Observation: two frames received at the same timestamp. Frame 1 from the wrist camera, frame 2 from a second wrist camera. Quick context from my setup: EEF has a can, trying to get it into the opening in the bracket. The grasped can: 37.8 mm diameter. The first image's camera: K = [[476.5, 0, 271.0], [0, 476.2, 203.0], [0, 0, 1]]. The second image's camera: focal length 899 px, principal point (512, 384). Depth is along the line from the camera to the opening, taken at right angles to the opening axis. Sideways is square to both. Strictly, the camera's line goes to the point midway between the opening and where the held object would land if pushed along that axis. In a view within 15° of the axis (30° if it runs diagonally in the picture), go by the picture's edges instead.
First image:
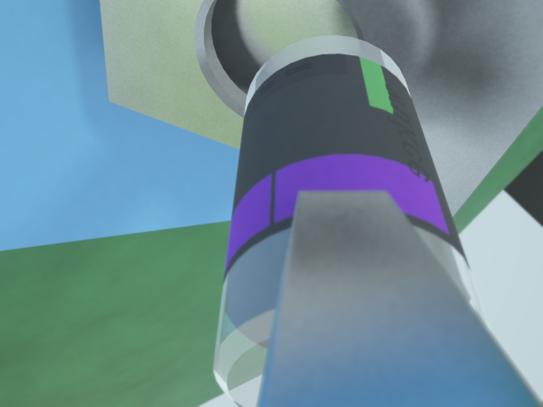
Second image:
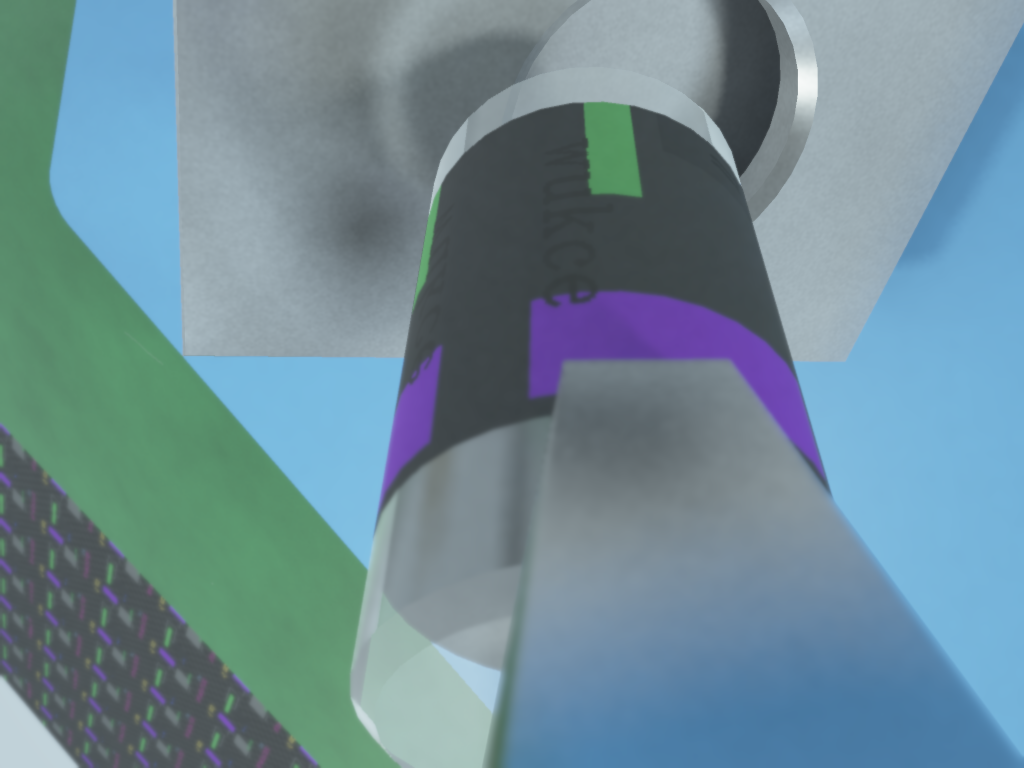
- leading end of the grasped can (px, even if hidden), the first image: (325, 108)
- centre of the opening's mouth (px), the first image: (277, 60)
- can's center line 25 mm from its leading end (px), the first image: (332, 177)
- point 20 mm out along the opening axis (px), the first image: (253, 102)
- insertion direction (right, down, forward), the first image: [0.30, -0.70, 0.64]
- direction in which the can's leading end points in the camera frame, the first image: [0.03, -0.69, 0.72]
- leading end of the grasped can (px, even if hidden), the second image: (583, 204)
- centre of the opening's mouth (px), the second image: (661, 135)
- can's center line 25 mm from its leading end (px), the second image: (590, 334)
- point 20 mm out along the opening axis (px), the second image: (719, 202)
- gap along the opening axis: 16.7 mm
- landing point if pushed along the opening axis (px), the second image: (547, 147)
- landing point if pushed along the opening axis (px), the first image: (340, 71)
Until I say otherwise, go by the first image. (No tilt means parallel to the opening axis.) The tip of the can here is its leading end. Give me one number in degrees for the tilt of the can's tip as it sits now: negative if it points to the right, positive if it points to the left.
+14°
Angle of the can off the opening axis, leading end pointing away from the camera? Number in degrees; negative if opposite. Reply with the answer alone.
9
